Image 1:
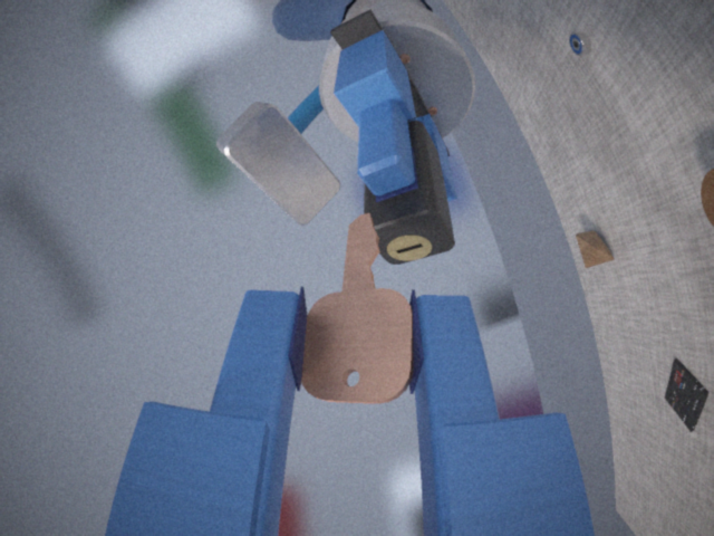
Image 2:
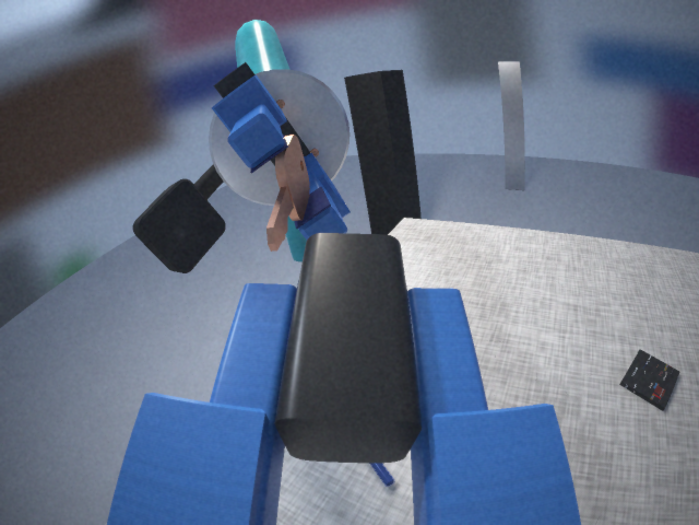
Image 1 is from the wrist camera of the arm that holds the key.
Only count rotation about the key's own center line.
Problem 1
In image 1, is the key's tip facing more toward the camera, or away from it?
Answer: away
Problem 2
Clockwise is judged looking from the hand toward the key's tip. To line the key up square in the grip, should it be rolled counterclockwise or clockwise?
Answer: clockwise
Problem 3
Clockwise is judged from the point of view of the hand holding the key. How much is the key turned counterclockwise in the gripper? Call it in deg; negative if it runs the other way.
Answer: 21
